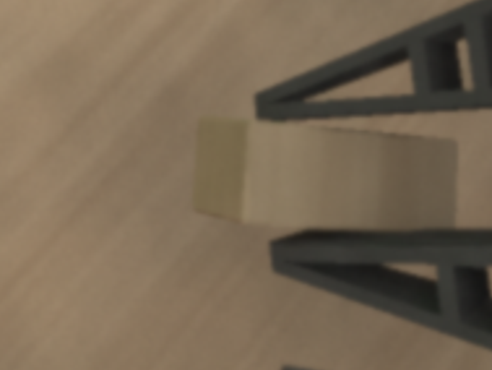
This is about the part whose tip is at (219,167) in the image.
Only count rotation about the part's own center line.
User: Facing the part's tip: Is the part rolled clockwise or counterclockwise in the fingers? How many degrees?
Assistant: clockwise, 4.9°

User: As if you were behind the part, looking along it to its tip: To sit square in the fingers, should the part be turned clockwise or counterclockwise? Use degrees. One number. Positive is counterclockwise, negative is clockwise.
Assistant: -4.9

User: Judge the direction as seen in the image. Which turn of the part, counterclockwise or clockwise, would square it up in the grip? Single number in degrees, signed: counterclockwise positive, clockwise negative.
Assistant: +4.9
